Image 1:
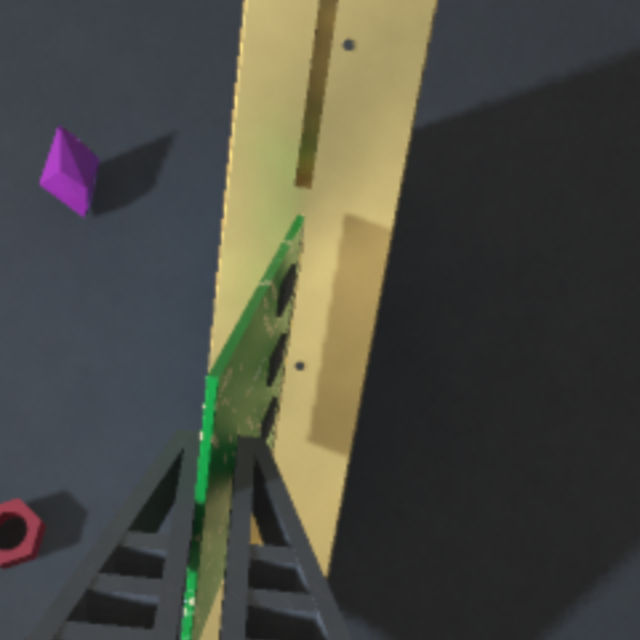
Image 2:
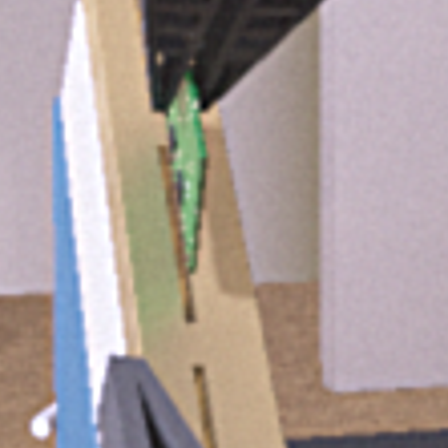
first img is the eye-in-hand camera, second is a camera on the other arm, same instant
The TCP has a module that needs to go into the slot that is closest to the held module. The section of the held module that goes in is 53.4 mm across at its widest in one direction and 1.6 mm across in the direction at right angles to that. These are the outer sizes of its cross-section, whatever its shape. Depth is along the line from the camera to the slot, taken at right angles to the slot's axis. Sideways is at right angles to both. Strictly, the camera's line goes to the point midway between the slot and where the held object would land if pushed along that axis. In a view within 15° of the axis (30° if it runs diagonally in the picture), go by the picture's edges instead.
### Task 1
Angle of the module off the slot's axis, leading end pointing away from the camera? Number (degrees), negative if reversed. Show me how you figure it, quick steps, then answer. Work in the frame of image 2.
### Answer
Leading end at (178, 185)
30 mm back along its center line: (182, 123)
If it were straight, that would be at (199, 123)
The difference has a component of 5.5 px toward the camera
At about 3.23 px/mm, that's 5.5 / 3.23 = 1.7 mm
Its rear end leans asin(1.7 / 30) = 3° that way, so its leading end points away from the camera
Answer: 3

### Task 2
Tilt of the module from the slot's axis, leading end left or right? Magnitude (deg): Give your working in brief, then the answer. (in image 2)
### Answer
Leading end at (178, 185)
30 mm back along its center line: (182, 123)
If it were straight, that would be at (199, 123)
The difference has a component of 15.7 px left
At about 4.07 px/mm, that's 15.7 / 4.07 = 3.9 mm
Its rear end leans asin(3.9 / 30) = 7° that way, so its leading end points right
Answer: Right, 7°

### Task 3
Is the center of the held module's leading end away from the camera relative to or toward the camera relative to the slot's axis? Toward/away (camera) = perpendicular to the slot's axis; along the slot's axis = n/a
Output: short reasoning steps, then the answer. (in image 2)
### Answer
Image 2: leading end at (178, 185), slot at (176, 230)
Image 1: leading end at (284, 340), slot at (278, 362)
Let g be the gap along the axis, d the offset away from image 2's camera, and s the offset to the right in image 2
s ≈ -3.4 mm
In image 2 it looks 11.5 mm out along the axis: 0.52 g + 0.85 d + 0.01 s = 11.5
In image 1 it looks -4.4 mm out along the axis: 0.54 g - 0.78 d + 0.33 s = -4.4
Solving: g = 7.2 mm, d = 9.2 mm
Answer: Away

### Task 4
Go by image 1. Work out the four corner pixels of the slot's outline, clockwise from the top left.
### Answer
(286, 240), (303, 243), (271, 468), (256, 466)

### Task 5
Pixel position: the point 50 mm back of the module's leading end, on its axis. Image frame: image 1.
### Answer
(209, 506)

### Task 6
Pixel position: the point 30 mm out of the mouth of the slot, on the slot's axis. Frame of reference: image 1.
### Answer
(263, 452)

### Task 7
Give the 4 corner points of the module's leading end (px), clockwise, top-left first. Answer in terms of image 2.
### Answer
(162, 106), (168, 106), (195, 271), (189, 271)

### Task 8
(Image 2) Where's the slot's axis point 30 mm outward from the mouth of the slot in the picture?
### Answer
(197, 171)

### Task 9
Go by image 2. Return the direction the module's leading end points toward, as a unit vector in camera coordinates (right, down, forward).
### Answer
[0.12, 0.56, 0.82]

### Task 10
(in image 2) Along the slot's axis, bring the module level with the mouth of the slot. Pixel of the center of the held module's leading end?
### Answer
(173, 198)

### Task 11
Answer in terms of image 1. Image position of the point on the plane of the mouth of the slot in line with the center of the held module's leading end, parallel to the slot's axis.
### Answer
(287, 321)
